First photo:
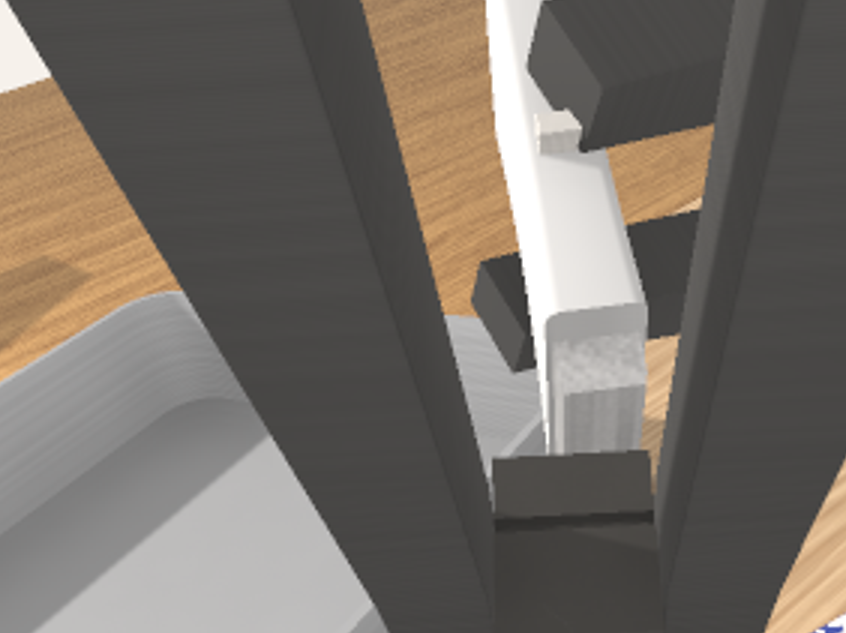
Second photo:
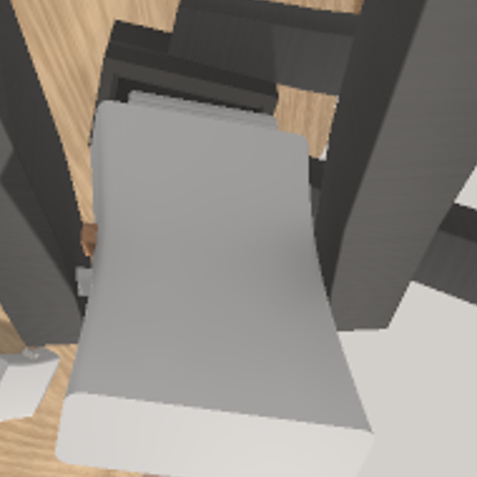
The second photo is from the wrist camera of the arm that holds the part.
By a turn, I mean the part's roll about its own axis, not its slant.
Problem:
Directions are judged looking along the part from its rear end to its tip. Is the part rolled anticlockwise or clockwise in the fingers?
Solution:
clockwise

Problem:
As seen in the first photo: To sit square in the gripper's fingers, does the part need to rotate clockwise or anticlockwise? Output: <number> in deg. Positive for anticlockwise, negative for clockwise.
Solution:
-14.7

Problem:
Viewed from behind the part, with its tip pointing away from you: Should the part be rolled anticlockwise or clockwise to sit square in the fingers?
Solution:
anticlockwise

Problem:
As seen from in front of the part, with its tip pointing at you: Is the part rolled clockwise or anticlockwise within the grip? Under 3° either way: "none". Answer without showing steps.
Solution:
anticlockwise
